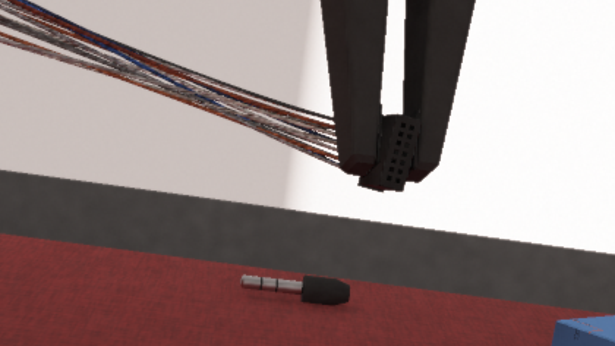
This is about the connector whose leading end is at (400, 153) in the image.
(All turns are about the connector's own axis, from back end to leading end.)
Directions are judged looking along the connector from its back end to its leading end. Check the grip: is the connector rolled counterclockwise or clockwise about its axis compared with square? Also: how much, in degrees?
Counterclockwise, 8°

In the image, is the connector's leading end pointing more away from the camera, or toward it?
Toward

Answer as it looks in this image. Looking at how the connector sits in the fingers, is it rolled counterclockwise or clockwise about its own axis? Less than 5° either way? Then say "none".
Clockwise

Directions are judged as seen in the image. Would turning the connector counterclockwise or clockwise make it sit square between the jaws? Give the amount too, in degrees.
Counterclockwise, 8°

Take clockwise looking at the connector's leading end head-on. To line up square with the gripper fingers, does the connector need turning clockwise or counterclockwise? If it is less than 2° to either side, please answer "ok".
Counterclockwise
